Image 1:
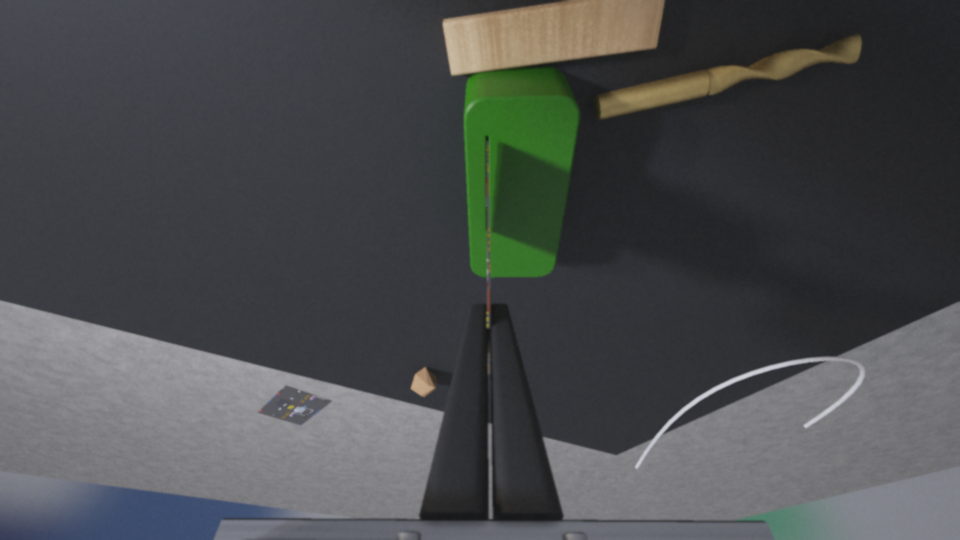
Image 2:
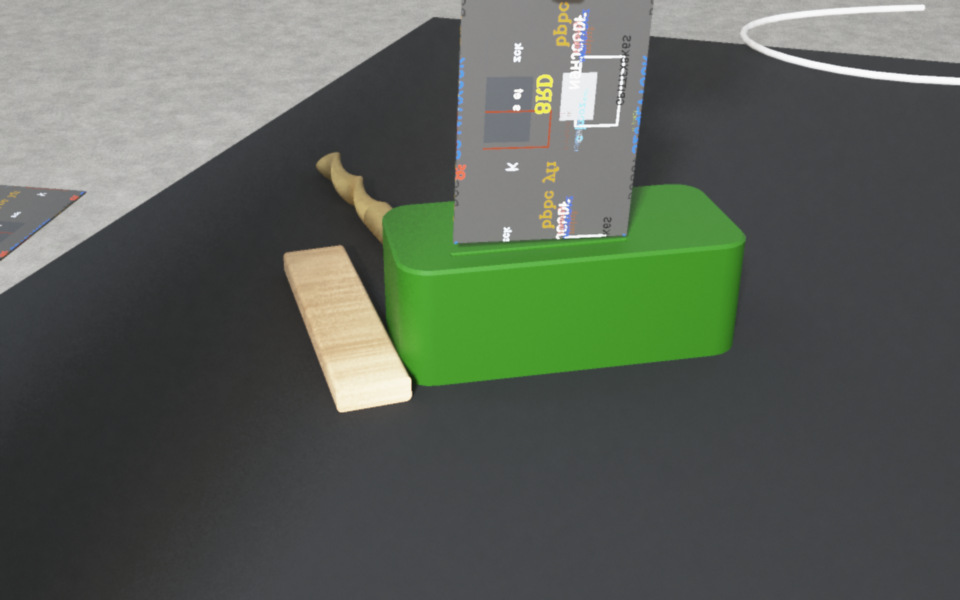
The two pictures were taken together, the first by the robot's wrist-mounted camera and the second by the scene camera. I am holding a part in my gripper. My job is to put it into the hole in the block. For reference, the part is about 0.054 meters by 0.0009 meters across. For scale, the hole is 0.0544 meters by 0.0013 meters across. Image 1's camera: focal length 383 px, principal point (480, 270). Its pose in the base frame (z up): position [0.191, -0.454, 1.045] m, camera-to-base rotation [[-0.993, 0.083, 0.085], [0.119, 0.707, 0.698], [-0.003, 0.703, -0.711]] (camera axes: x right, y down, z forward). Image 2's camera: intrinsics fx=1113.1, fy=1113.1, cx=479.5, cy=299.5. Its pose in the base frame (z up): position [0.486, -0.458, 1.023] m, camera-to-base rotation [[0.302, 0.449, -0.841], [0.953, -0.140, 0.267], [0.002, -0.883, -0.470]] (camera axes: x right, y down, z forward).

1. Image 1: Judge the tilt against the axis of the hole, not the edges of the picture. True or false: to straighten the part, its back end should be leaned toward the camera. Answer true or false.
true
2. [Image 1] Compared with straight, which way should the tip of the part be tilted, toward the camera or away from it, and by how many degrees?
Away from the camera, 2°
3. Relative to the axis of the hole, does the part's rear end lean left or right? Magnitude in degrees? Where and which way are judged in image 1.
0 degrees
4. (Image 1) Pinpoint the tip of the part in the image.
(487, 190)
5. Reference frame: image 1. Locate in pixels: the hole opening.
(487, 188)
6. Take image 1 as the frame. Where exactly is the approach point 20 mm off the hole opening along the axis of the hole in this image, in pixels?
(488, 211)
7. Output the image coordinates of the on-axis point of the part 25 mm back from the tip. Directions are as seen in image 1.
(487, 223)
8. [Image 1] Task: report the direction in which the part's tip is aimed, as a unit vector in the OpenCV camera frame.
[0.01, -0.73, 0.68]
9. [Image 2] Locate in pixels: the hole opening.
(540, 247)
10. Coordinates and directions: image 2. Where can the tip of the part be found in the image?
(540, 239)
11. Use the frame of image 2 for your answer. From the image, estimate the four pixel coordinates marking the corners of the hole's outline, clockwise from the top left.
(455, 253), (622, 238), (624, 240), (456, 255)
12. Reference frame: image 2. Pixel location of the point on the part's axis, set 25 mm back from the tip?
(546, 161)
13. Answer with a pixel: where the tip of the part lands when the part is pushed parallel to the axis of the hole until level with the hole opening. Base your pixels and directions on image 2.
(540, 247)
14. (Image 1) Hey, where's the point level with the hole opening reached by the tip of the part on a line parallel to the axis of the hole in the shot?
(487, 188)
